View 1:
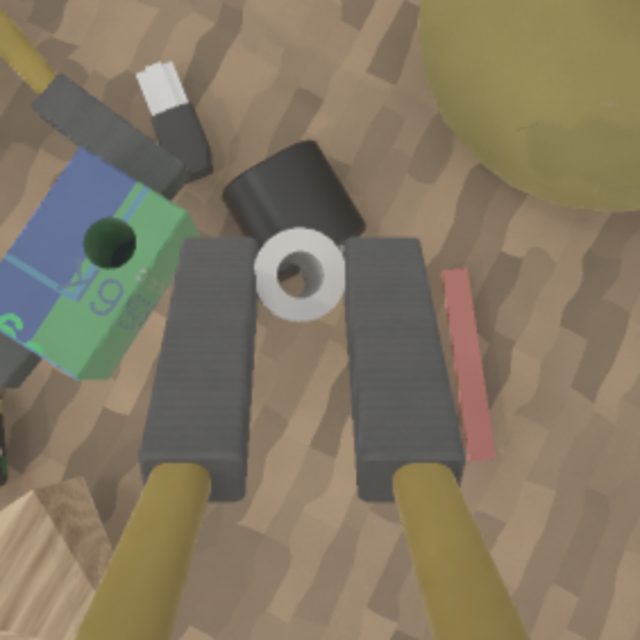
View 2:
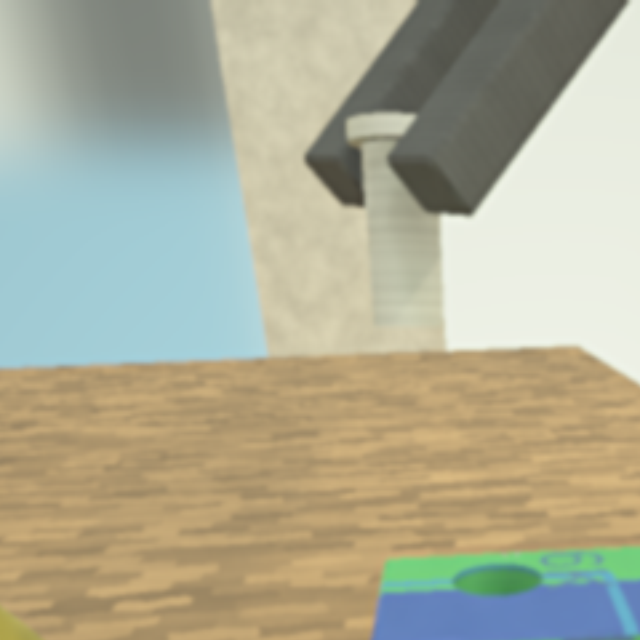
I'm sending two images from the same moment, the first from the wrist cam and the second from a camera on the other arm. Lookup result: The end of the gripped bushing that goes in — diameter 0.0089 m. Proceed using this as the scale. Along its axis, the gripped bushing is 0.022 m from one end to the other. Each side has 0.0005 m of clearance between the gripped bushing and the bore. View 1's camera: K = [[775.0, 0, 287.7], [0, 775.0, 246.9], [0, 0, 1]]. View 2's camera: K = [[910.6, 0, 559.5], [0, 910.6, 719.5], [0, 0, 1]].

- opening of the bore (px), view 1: (109, 243)
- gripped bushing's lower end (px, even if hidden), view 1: (285, 281)
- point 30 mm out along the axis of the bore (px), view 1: (68, 209)
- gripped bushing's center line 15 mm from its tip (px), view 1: (295, 277)
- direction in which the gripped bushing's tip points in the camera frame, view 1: [-0.09, 0.08, 0.99]
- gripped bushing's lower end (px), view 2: (409, 326)
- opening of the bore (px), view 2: (497, 579)
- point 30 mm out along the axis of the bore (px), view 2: (482, 270)
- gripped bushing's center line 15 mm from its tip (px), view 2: (402, 190)
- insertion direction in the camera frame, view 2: [0.01, 0.87, 0.49]
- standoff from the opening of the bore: 22.1 mm
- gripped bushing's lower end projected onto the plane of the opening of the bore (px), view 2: (424, 499)
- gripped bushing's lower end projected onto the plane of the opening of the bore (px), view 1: (283, 295)
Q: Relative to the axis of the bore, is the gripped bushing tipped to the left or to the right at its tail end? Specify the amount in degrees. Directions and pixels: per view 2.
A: 2 deg right
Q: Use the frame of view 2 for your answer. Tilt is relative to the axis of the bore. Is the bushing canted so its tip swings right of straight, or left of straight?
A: Left
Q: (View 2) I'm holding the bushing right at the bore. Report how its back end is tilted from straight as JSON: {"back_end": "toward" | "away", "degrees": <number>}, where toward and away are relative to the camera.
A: {"back_end": "away", "degrees": 6}
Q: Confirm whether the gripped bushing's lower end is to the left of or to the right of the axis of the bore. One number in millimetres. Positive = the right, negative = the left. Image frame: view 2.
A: -8.2
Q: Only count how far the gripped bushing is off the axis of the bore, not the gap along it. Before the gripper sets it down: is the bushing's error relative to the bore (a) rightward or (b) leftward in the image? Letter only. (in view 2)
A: b
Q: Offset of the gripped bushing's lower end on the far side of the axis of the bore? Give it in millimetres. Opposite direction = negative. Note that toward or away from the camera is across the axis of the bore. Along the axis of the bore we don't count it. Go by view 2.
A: 32.6
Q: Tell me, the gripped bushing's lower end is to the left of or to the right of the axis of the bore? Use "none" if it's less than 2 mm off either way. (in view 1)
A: right
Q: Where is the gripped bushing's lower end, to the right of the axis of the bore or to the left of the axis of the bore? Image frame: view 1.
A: right
